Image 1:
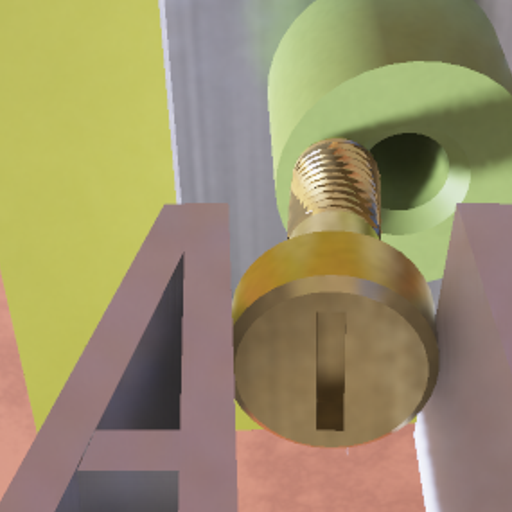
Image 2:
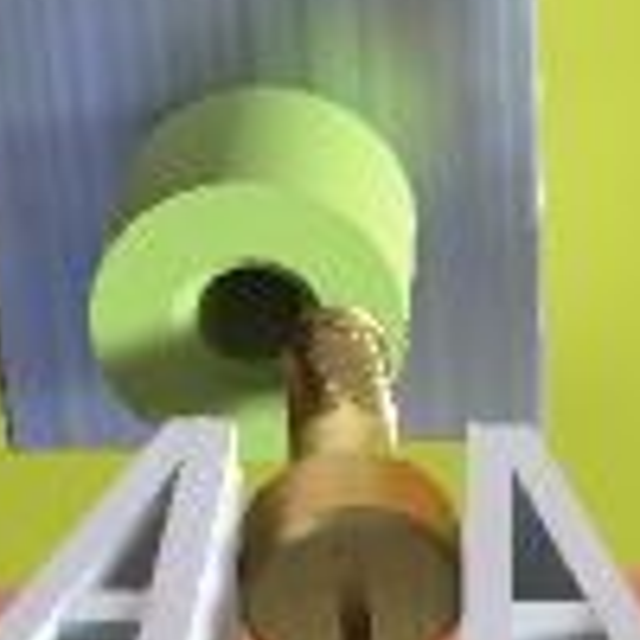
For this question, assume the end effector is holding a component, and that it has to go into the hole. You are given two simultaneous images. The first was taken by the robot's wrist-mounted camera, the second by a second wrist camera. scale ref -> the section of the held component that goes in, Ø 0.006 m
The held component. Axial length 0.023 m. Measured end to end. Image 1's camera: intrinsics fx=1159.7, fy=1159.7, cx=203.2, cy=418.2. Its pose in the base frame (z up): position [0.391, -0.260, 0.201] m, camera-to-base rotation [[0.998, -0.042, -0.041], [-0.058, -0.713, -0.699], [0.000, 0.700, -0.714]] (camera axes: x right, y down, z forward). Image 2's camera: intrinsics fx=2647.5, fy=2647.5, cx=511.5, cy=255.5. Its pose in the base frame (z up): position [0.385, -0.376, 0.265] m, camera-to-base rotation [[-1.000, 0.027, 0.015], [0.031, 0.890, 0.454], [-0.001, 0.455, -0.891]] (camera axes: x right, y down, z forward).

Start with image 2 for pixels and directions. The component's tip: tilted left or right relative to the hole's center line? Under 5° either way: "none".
left
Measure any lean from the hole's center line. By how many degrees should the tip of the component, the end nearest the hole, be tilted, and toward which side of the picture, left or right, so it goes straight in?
6° to the right
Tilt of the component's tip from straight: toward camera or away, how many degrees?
Toward, 5°
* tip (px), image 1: (335, 175)
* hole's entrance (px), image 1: (405, 182)
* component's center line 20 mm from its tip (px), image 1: (331, 345)
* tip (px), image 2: (335, 346)
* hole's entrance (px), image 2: (248, 325)
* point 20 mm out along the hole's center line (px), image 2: (212, 517)
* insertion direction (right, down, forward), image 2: [0.00, -0.45, 0.89]
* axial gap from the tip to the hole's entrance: 1 mm
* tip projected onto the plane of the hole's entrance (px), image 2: (336, 341)
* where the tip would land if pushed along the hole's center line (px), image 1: (334, 171)
